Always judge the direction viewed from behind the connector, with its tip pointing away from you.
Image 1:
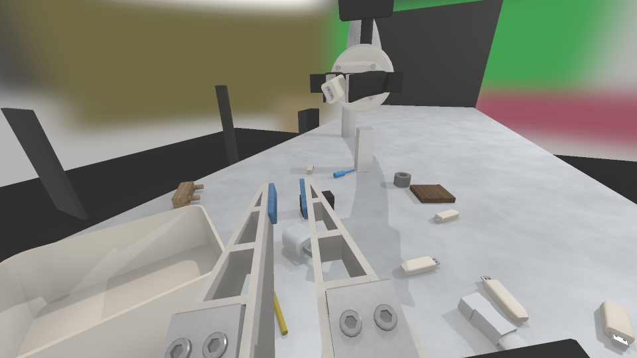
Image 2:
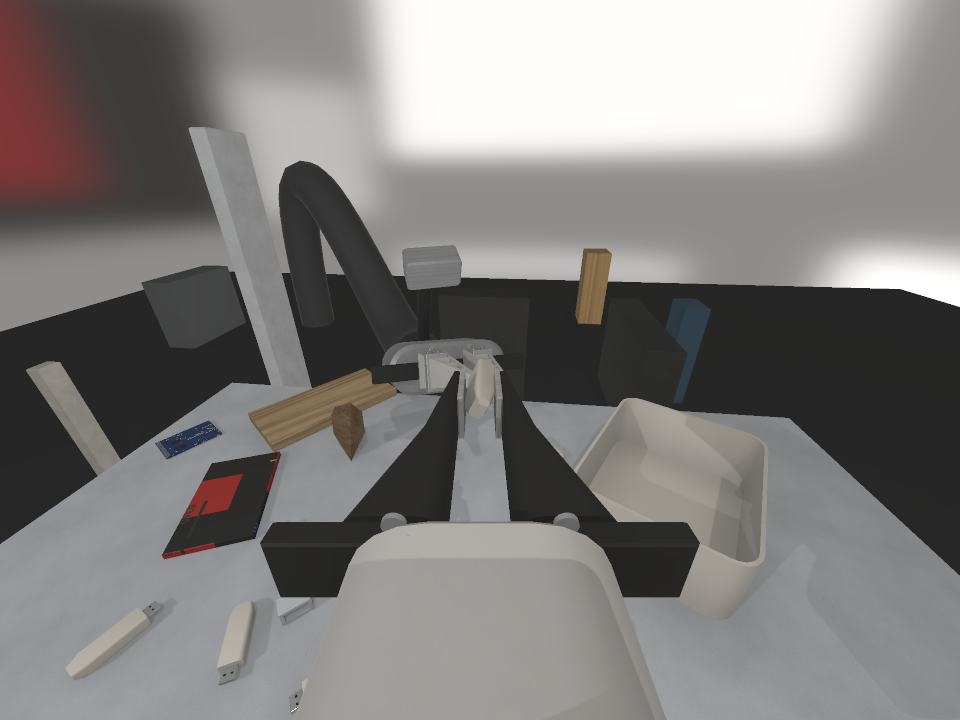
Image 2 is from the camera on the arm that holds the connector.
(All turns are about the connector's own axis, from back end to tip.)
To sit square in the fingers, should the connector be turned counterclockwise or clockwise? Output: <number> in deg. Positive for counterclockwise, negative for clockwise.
26
